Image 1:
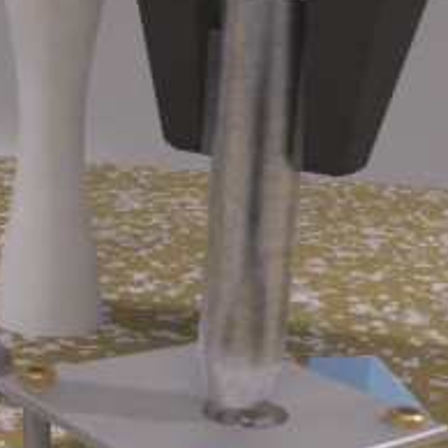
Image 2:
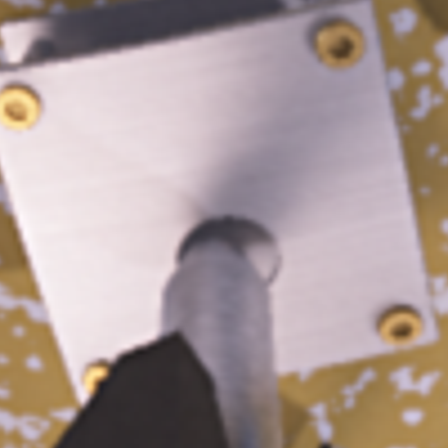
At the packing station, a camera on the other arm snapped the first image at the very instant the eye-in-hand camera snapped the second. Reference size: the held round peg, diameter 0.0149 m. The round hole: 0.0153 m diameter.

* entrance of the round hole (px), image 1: (245, 412)
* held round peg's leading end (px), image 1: (237, 398)
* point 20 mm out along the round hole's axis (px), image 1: (255, 300)
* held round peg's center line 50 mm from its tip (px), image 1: (262, 96)
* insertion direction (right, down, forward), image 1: [-0.08, 0.93, 0.36]
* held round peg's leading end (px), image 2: (216, 268)
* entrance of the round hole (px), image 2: (228, 260)
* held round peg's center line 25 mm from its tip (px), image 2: (215, 366)
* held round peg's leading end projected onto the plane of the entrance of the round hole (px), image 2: (216, 259)
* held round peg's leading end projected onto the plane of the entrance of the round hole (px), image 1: (235, 412)

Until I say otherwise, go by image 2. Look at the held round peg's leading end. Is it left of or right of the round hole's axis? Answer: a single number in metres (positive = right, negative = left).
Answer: -0.0018

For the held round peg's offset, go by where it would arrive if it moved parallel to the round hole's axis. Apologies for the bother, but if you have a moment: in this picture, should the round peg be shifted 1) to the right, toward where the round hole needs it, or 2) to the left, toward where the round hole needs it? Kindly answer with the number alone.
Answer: 1

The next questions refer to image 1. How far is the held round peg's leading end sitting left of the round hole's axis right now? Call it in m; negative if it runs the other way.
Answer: 0.0016
